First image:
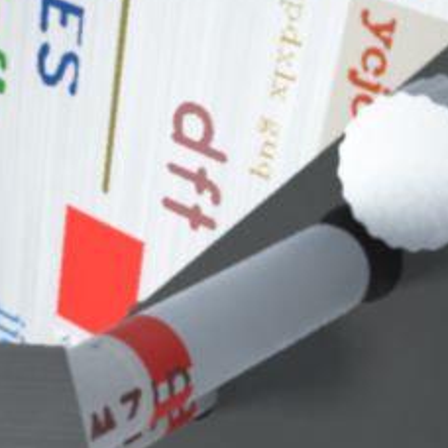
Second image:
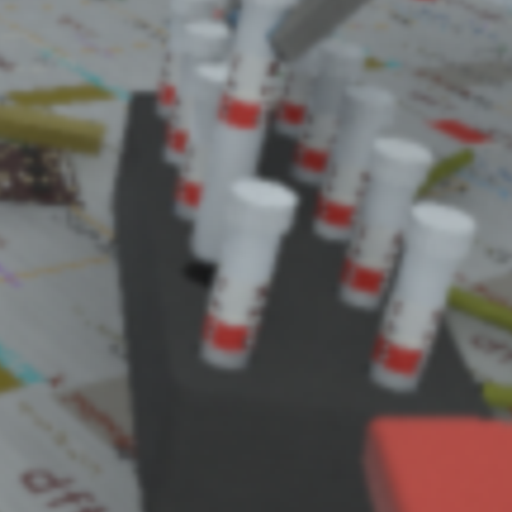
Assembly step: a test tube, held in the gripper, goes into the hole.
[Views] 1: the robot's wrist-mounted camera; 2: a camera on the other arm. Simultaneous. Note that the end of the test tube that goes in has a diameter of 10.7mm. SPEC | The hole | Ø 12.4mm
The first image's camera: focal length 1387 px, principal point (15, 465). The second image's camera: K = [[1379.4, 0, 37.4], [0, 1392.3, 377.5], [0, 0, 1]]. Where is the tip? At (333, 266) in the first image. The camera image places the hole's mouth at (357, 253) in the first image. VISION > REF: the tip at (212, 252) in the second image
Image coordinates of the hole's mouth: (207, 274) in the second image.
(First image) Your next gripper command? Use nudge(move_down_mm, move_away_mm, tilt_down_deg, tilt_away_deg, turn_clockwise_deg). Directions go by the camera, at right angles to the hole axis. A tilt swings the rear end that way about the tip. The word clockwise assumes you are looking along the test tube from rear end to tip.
nudge(0.0, 0.4, 0, 0, 0)
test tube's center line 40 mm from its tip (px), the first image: (105, 389)
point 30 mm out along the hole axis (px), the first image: (201, 339)
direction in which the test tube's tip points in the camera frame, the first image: [0.71, -0.39, 0.59]
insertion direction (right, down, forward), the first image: [0.70, -0.40, 0.59]
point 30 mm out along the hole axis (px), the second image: (234, 155)
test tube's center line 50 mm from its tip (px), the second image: (258, 44)
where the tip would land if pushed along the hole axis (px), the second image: (207, 274)
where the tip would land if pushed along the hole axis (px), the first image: (359, 252)
